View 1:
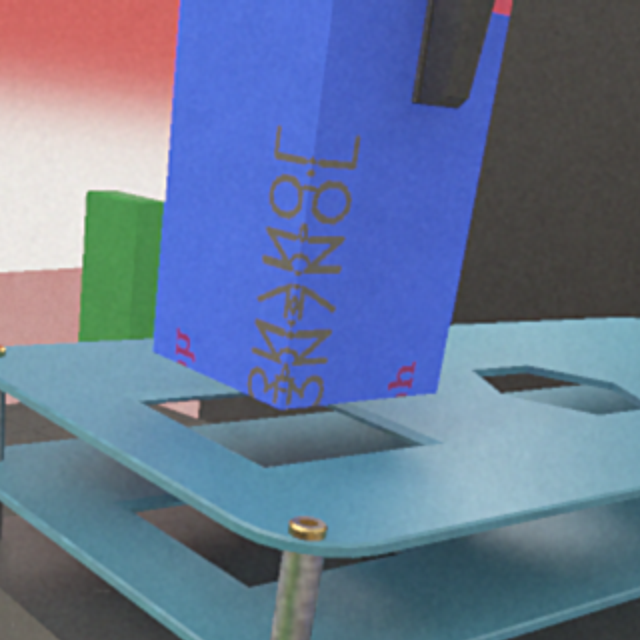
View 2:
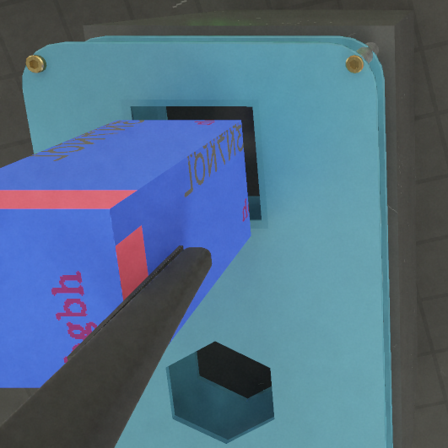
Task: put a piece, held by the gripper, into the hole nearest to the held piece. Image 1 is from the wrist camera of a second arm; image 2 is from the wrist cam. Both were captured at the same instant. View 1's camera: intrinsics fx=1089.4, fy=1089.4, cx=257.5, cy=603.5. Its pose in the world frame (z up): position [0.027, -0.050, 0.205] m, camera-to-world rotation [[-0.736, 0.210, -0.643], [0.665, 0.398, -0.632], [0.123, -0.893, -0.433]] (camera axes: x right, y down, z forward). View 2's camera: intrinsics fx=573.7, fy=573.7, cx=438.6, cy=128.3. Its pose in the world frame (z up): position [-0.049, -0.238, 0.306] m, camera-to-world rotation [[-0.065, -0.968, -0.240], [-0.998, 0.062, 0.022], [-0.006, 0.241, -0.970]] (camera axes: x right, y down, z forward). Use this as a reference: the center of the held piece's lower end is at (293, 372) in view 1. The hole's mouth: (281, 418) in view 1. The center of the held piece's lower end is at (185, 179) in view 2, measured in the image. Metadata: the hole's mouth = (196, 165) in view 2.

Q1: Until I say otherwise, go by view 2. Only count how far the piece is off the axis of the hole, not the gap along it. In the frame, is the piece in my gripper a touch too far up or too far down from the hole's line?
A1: down
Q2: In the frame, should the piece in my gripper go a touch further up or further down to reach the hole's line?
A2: up
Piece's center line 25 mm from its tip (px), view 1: (316, 203)
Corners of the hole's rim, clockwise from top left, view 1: (137, 396), (293, 383), (426, 440), (265, 462)
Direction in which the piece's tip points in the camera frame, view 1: [-0.12, 0.90, 0.43]
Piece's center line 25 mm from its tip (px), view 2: (136, 216)
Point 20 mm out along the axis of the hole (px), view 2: (161, 191)
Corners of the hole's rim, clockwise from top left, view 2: (128, 106), (251, 107), (260, 221), (144, 221)
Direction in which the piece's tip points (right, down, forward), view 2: [0.00, -0.24, 0.97]
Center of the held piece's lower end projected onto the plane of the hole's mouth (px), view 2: (197, 170)
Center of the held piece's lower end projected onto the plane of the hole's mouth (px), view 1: (287, 417)
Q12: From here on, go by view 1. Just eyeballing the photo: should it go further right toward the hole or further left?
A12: It should go further left.
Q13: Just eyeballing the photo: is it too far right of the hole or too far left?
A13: It's too far right.
